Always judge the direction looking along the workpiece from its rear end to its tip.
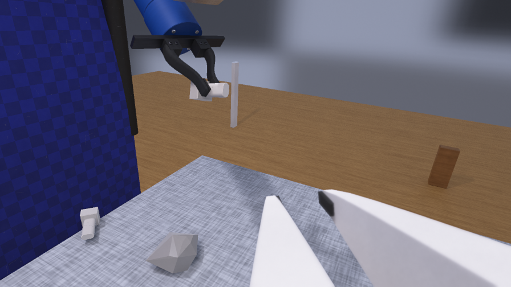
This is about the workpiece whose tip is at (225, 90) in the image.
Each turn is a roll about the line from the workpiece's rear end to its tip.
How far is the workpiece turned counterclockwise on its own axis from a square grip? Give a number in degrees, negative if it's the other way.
+15
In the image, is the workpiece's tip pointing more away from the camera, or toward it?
toward
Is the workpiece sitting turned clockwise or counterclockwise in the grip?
counterclockwise
